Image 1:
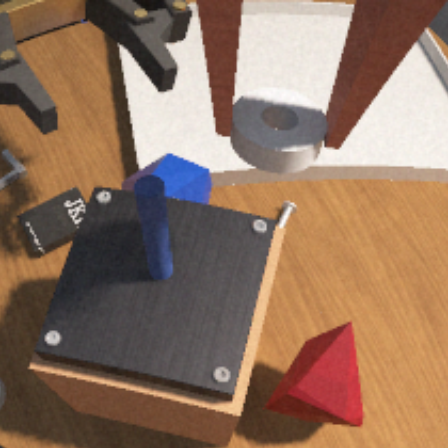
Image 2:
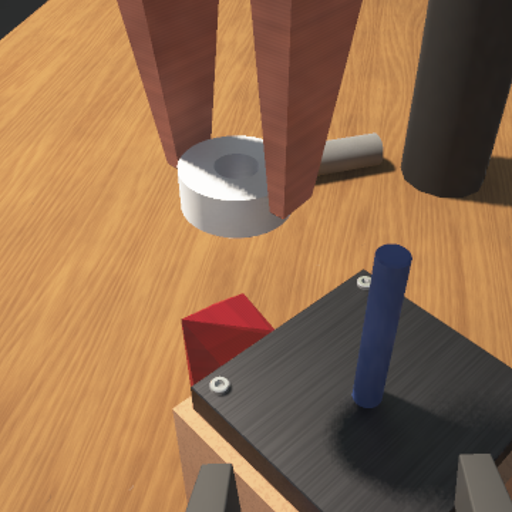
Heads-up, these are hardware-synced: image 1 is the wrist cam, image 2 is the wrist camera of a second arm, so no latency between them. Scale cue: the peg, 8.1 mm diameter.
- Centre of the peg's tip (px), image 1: (149,185)
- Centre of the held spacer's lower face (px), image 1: (275,141)
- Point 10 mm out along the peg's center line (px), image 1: (145,162)
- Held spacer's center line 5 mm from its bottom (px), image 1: (277,128)
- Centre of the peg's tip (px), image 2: (393,254)
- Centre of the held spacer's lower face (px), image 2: (237,203)
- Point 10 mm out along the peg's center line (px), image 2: (401,217)
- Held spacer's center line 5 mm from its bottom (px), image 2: (237,184)
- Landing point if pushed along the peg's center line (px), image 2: (238,227)
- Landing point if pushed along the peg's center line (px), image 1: (272,155)
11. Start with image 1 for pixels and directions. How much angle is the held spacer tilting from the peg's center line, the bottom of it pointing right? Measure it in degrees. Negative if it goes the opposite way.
0.0
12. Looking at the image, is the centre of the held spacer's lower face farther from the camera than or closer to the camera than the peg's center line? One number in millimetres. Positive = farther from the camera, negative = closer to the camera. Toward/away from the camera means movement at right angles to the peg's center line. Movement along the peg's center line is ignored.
13
